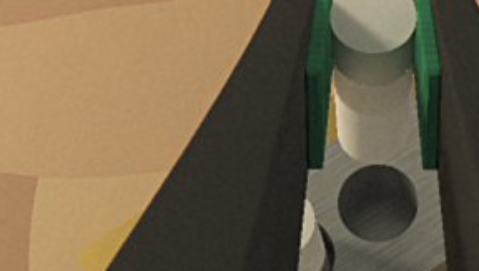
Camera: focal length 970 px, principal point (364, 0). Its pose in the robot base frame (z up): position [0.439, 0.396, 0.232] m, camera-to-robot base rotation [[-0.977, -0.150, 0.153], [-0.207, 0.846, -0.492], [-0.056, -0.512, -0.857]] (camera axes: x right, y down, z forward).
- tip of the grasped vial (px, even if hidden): (372, 132)
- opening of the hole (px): (377, 202)
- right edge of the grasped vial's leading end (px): (404, 129)
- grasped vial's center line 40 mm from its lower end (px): (373, 23)
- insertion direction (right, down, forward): [0.06, 0.51, 0.86]
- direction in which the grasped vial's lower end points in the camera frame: [0.01, 0.55, 0.84]
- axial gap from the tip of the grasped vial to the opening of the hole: 29 mm
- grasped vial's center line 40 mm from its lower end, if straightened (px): (360, 33)
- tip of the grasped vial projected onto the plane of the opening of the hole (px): (379, 185)
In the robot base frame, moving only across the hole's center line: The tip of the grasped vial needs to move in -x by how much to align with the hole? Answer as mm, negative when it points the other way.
0
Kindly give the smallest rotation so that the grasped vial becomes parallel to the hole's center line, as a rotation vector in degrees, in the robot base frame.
[-3, 2, 0]
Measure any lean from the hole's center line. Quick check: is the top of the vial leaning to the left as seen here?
No.
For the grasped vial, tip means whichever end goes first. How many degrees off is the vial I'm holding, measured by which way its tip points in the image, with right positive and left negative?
-3.1°
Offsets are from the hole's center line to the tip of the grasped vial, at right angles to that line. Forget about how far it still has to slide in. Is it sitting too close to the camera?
No
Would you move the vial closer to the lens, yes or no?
Yes
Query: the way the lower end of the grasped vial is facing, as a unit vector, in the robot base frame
[0.04, 0.05, -1.00]
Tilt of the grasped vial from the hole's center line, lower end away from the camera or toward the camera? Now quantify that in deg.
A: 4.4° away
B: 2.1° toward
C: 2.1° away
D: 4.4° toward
B
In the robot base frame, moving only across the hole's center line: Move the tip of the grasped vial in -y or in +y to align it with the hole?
+y
